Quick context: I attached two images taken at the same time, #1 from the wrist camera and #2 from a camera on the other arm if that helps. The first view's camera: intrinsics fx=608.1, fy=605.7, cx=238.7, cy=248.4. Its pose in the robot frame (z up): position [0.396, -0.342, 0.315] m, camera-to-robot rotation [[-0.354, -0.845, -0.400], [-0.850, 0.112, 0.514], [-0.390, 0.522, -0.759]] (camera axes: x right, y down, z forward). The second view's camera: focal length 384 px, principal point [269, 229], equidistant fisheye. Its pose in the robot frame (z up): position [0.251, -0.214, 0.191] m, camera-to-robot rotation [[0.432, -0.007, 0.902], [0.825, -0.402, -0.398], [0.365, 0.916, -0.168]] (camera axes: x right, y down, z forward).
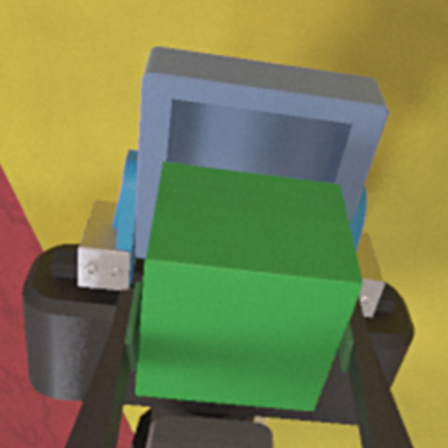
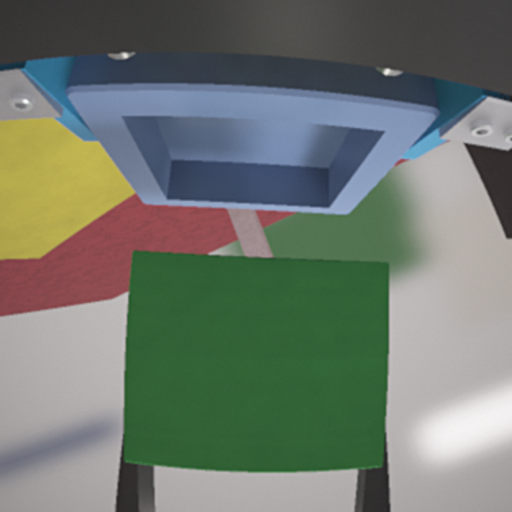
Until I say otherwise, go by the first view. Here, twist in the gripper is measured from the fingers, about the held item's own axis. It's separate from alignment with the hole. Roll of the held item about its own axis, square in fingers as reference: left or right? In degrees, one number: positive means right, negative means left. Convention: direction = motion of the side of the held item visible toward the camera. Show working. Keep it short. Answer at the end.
Across its leading end, its midline runs from [156, 231] to [319, 250]
Square in the fingers, that would run from [157, 240] to [321, 240]
So it's rolled about 9° right
Answer: 9
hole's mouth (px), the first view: [248, 186]
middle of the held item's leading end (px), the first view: [239, 240]
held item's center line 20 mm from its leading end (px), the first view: [239, 290]
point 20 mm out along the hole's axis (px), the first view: [249, 226]
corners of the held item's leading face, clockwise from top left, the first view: [162, 160], [340, 183], [301, 306], [151, 290]
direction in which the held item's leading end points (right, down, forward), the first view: [0.00, -0.64, 0.77]
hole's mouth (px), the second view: [250, 171]
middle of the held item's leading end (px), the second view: [257, 273]
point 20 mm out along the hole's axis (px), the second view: [246, 250]
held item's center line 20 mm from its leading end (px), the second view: [253, 359]
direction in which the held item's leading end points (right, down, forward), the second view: [0.03, -0.97, 0.24]
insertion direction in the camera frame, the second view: [0.03, -0.97, 0.25]
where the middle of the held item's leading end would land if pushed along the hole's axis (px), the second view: [261, 170]
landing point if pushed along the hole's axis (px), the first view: [239, 188]
